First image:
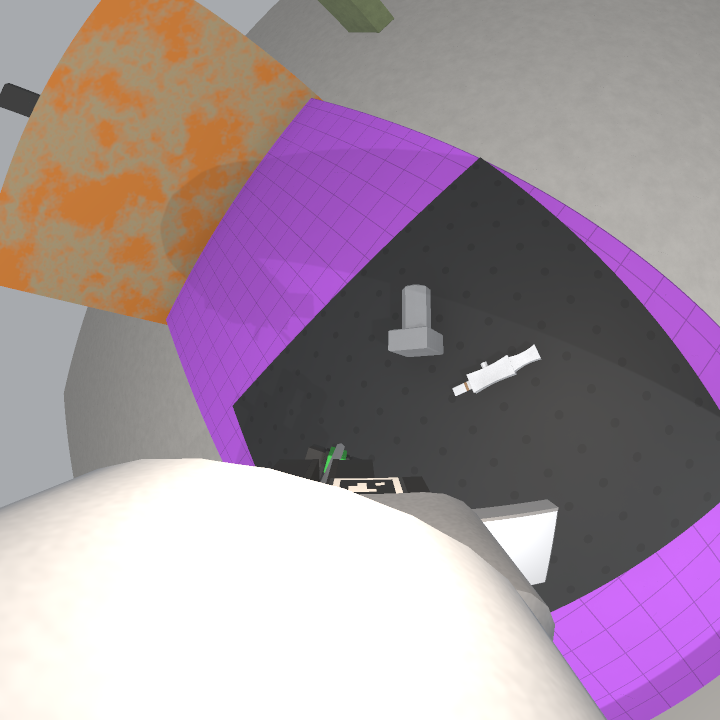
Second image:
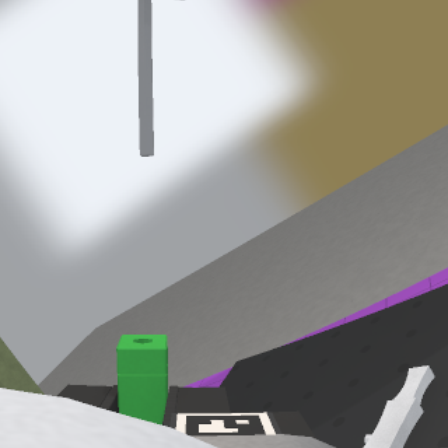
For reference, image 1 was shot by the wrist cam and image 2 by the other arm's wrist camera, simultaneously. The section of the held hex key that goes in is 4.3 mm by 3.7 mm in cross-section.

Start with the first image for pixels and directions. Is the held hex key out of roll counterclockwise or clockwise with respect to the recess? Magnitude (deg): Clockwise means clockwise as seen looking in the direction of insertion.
Hard to tell from this view: somewhere between 23° clockwise and 12° counterclockwise. A closer look or another angle would help.
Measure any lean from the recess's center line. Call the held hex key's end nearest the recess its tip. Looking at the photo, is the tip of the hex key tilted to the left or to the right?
To the right.
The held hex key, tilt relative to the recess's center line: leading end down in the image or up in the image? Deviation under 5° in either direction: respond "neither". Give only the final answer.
neither
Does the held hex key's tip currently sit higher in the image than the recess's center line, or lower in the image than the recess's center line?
Higher
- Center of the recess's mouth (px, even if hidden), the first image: (334, 466)
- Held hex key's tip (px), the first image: (340, 447)
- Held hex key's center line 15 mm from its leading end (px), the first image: (337, 455)
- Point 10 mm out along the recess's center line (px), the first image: (333, 471)
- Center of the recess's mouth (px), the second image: (142, 340)
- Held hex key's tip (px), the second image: (147, 155)
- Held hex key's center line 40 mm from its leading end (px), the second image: (144, 14)
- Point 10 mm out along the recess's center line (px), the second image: (142, 297)
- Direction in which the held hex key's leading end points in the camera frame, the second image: [0.03, 0.99, 0.10]
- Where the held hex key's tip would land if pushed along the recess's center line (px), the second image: (147, 318)
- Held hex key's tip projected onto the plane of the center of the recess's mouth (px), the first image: (344, 430)
